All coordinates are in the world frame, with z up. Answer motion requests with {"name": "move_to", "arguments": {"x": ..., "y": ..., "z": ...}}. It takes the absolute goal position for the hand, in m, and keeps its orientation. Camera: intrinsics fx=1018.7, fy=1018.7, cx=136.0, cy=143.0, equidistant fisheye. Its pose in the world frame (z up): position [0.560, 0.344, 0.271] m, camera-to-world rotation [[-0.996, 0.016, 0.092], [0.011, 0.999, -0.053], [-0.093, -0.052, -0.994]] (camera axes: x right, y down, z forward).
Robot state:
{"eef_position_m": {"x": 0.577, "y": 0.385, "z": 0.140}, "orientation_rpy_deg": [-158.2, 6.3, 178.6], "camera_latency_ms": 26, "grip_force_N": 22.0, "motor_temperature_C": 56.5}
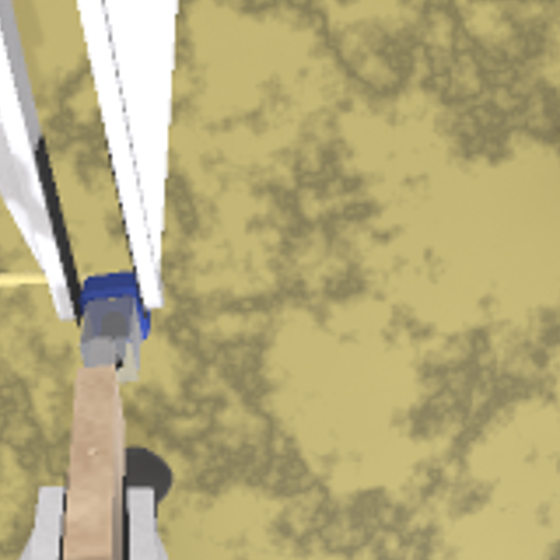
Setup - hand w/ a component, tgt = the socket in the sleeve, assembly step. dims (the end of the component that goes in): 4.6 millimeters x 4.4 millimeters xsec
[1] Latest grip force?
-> 22.0 N
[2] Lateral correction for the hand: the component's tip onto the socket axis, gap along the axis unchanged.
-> {"name": "move_to", "arguments": {"x": 0.577, "y": 0.395, "z": 0.136}}
